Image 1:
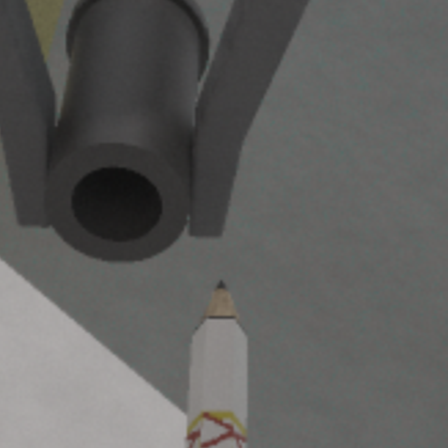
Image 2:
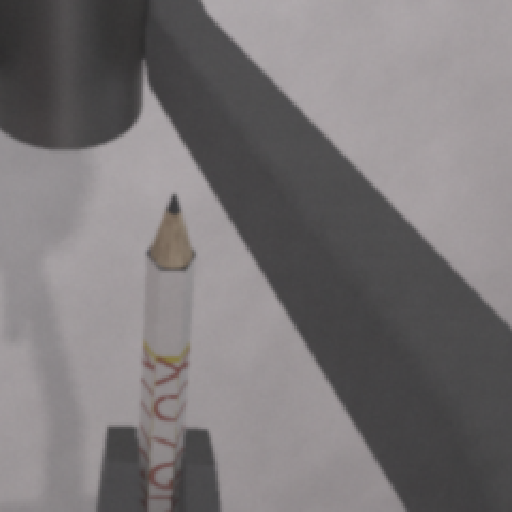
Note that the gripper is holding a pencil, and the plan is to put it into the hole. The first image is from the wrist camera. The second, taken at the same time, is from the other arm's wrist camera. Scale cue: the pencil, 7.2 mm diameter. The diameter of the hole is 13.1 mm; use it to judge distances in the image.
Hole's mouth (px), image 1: (116, 205)
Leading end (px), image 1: (221, 282)
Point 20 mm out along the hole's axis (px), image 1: (104, 295)
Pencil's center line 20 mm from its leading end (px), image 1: (218, 385)
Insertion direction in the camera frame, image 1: [0.04, -0.72, 0.69]
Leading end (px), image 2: (174, 195)
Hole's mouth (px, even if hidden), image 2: (65, 100)
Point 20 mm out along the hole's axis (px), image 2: (64, 216)
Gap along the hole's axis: 16.1 mm
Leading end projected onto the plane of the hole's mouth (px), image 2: (179, 101)
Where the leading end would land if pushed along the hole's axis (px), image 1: (224, 210)
